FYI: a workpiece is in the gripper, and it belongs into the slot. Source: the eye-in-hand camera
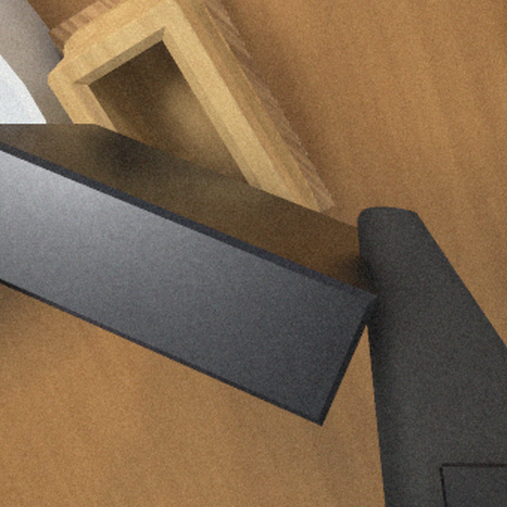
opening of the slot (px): (194, 179)
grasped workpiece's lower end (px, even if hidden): (207, 213)
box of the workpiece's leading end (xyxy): [74, 129, 350, 300]
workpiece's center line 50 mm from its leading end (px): (146, 259)
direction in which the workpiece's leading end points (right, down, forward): [0.22, -0.09, 0.97]
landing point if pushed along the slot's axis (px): (206, 195)
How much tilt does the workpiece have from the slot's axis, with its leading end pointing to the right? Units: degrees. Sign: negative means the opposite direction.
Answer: 9
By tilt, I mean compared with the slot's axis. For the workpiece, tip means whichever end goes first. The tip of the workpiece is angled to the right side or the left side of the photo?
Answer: It is angled to the right side.
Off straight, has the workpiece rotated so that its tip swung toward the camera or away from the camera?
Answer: Away from the camera
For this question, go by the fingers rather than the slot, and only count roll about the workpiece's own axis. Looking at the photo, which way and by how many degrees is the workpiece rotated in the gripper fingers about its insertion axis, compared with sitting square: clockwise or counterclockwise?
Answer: clockwise, 21°
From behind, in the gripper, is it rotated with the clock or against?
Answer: with
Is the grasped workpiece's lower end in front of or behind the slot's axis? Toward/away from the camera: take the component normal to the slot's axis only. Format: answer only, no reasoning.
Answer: behind
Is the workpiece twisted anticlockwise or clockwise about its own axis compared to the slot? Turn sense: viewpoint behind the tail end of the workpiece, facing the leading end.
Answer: anticlockwise
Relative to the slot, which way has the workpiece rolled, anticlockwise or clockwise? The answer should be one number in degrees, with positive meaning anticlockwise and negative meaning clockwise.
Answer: 39
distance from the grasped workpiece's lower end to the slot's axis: 4.0 mm
